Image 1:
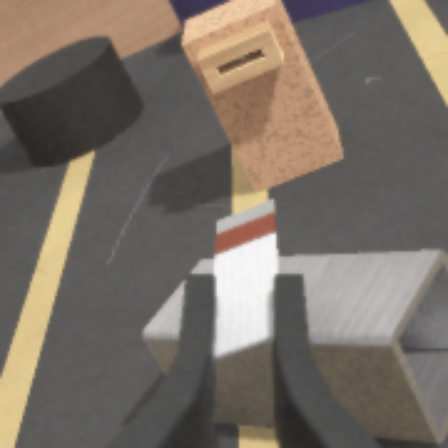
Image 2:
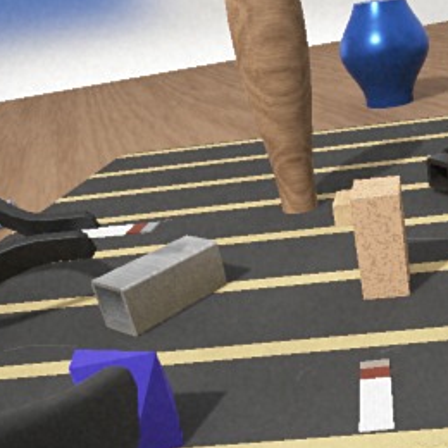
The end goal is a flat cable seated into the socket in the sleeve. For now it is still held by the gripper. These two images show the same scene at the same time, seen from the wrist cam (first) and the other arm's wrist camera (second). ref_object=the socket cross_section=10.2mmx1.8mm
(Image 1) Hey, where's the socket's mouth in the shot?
(240, 62)

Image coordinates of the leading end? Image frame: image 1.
(246, 212)

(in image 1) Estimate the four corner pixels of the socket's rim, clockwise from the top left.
(216, 68), (261, 49), (264, 56), (220, 75)

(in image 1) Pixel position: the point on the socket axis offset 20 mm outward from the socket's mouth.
(239, 97)

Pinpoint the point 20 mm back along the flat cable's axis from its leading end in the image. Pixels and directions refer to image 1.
(244, 283)

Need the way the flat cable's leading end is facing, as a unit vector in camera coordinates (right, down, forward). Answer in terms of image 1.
[0.01, -0.46, 0.89]

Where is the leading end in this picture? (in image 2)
(155, 226)

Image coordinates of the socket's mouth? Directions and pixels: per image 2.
(336, 208)

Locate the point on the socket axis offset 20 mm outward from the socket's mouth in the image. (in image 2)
(283, 214)

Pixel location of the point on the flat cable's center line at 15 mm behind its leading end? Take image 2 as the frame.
(117, 230)

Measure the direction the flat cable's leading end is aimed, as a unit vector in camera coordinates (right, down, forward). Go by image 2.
[0.99, -0.08, -0.12]

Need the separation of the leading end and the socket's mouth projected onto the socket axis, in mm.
69 mm

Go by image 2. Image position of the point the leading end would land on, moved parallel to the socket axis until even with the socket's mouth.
(335, 209)

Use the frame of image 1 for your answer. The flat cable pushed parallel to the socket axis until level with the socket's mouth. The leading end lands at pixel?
(246, 57)

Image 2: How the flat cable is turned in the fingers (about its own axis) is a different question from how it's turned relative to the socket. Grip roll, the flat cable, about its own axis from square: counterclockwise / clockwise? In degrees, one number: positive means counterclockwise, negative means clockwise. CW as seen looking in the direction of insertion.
+24.1

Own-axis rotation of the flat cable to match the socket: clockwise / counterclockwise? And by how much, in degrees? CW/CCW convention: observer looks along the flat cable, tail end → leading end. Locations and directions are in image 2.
0.0°
